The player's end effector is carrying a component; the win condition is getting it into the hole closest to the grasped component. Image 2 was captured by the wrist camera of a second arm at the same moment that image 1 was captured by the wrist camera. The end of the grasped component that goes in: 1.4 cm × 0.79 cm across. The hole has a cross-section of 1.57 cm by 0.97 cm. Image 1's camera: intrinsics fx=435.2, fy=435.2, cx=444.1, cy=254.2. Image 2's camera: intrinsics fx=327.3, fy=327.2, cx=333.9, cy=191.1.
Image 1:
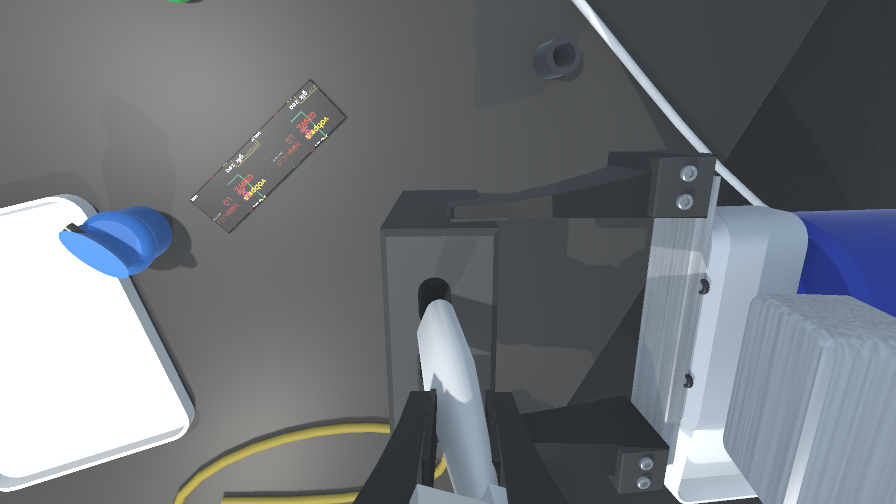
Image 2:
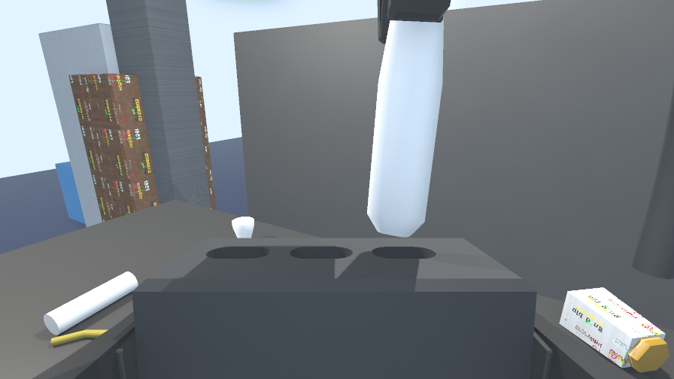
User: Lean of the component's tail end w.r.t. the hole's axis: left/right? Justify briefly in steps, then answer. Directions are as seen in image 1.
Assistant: Leading end at (434, 318)
50 mm back along its center line: (460, 422)
If it were straight, that would be at (430, 439)
The difference has a component of 29.5 px right
At about 5.82 px/mm, that's 29.5 / 5.82 = 5.1 mm
Its tail end leans asin(5.1 / 50) = 6° that way, so its leading end points left
Answer: right
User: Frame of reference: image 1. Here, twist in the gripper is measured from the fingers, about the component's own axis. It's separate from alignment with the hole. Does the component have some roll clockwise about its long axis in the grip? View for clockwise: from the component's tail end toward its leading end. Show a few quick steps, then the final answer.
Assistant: Across its leading end, its midline runs from (426, 315) to (442, 320)
Square in the fingers, that would run from (426, 318) to (442, 317)
So it's rolled about 23° clockwise
Answer: yes
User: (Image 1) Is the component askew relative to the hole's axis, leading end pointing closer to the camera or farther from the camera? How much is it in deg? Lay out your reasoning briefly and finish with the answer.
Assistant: Leading end at (434, 318)
50 mm back along its center line: (460, 422)
If it were straight, that would be at (430, 439)
The difference has a component of 15.9 px closer to the camera
At about 4.94 px/mm, that's 15.9 / 4.94 = 3.2 mm
Its tail end leans asin(3.2 / 50) = 4° that way, so its leading end points farther from the camera
Answer: farther, 4°
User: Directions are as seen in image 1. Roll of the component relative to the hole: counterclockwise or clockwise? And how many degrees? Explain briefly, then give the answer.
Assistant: Across its leading end, its midline runs from (426, 315) to (442, 320)
Matched to the hole, that would run from (426, 318) to (442, 317)
So it's rolled about 23° clockwise
Answer: clockwise, 23°
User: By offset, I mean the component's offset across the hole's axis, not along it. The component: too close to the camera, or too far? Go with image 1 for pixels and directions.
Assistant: Too far
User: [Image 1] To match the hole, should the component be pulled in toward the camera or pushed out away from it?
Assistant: Pulled in
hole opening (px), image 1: (434, 302)
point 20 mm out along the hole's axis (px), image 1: (433, 333)
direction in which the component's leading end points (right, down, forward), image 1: [-0.11, -0.22, 0.97]
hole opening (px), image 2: (403, 252)
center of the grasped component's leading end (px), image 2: (393, 232)
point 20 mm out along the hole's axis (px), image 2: (405, 171)
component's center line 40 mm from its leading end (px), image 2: (412, 59)
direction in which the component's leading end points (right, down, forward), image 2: [-0.06, 0.97, 0.23]
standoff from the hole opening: 5.1 mm
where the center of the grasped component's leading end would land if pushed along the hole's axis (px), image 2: (393, 252)
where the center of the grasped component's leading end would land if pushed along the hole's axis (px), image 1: (434, 310)
